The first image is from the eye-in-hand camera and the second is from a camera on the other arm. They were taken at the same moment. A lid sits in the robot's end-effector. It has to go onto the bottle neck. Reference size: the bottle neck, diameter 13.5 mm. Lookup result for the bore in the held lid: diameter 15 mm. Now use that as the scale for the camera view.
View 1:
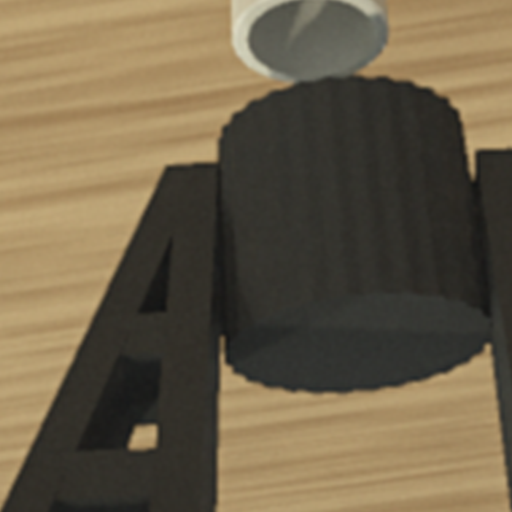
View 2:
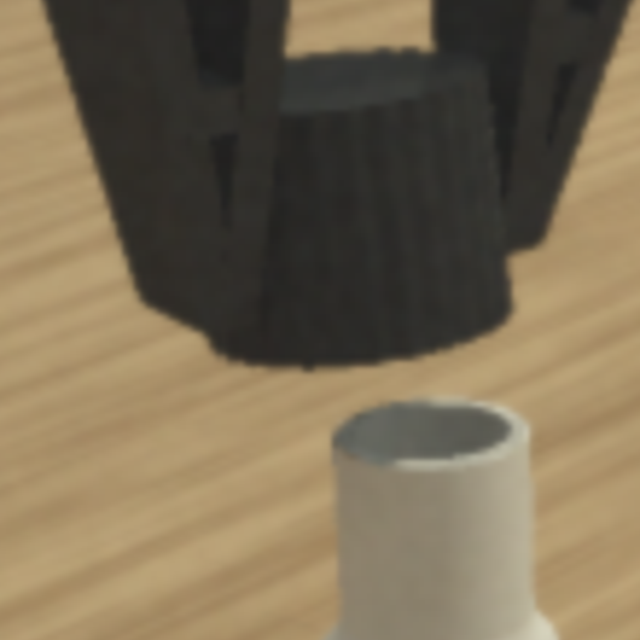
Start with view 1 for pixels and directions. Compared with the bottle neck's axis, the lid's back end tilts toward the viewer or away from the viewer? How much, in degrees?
6 degrees away
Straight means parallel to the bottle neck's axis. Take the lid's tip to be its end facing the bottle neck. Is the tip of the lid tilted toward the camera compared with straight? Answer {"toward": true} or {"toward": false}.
{"toward": true}
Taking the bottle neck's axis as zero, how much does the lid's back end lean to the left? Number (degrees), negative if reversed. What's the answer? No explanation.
-1
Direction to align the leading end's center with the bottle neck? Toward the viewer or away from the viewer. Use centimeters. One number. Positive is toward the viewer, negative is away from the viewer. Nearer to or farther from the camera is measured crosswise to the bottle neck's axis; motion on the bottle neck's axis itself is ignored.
0.4
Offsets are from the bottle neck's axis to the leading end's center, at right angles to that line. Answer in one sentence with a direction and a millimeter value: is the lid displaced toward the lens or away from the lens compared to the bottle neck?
It is displaced 4 mm away from the lens.
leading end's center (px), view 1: (340, 138)
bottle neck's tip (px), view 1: (311, 38)
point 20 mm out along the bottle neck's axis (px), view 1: (323, 249)
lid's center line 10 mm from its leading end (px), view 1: (351, 251)
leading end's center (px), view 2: (363, 325)
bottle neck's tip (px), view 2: (431, 430)
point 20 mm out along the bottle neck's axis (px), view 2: (421, 159)
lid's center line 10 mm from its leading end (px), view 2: (344, 187)
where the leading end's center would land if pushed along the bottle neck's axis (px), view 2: (367, 422)
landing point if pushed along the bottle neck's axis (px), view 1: (335, 68)
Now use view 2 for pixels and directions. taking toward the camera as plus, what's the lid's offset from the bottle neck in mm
-2 mm
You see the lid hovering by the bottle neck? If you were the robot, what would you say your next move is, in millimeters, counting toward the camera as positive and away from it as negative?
+2 mm
